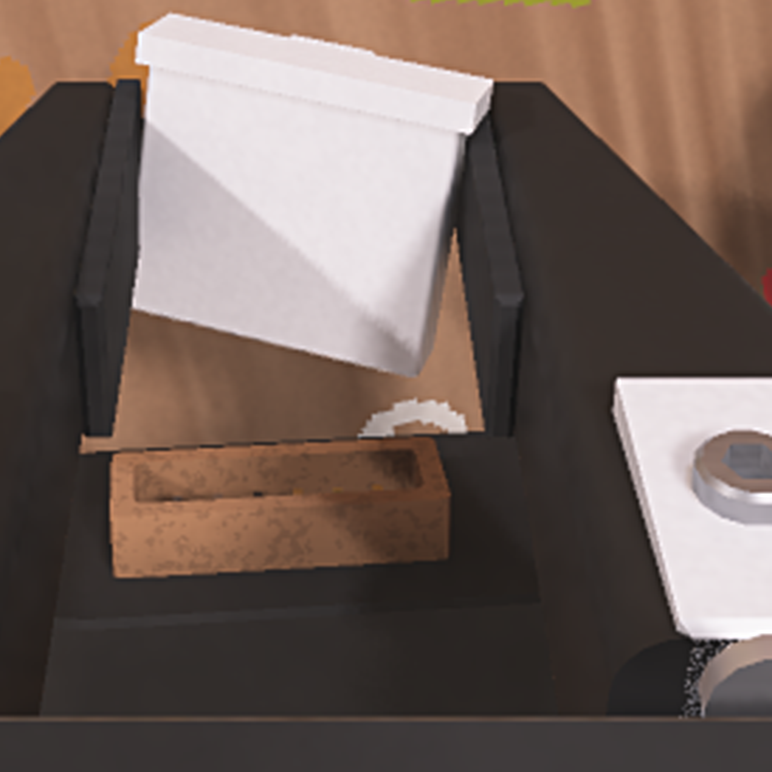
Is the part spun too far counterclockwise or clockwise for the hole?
Clockwise
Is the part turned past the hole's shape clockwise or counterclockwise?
clockwise
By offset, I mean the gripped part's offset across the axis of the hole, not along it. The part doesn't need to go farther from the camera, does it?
Yes, it does.
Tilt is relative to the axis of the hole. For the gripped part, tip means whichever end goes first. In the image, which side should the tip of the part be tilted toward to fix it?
Right
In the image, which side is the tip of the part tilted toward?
Left
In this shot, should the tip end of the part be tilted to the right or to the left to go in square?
It should be tilted to the right.
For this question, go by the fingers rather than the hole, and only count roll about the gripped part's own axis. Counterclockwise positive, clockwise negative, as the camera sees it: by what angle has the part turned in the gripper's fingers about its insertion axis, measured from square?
-16°
